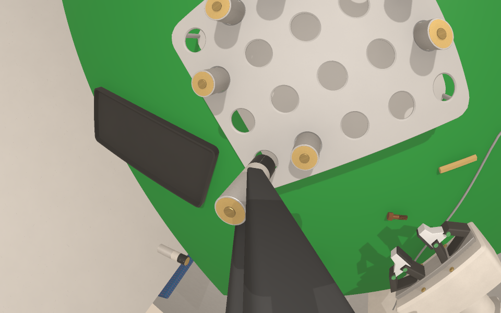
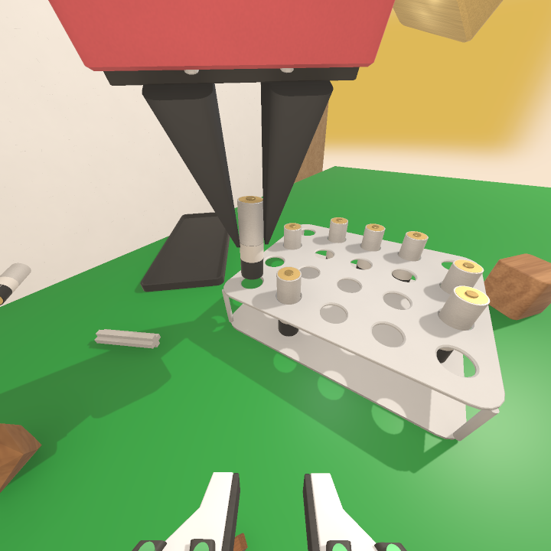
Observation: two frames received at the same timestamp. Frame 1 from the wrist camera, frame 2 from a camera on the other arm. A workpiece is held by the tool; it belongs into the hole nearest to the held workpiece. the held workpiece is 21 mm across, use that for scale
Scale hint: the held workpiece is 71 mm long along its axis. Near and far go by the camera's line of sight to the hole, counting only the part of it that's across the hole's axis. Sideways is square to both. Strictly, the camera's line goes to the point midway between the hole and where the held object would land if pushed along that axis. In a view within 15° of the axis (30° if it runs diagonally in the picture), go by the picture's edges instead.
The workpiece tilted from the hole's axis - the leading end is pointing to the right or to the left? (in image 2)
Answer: Left

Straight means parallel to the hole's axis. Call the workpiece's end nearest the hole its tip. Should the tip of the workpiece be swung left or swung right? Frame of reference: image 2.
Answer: It should be swung right.

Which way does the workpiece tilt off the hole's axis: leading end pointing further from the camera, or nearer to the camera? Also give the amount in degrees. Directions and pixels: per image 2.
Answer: 1.6 degrees nearer

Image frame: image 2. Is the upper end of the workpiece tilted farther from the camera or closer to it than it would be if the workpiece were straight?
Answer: farther
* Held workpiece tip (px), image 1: (263, 165)
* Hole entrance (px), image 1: (265, 162)
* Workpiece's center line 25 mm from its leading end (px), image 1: (254, 178)
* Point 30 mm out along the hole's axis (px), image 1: (255, 179)
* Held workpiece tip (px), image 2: (252, 273)
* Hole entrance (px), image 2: (251, 281)
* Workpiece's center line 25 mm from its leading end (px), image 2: (251, 250)
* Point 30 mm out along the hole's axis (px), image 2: (248, 255)
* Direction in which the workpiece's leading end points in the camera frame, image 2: [-0.04, 0.82, 0.57]
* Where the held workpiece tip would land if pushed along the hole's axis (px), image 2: (253, 281)
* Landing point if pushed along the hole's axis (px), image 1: (266, 161)
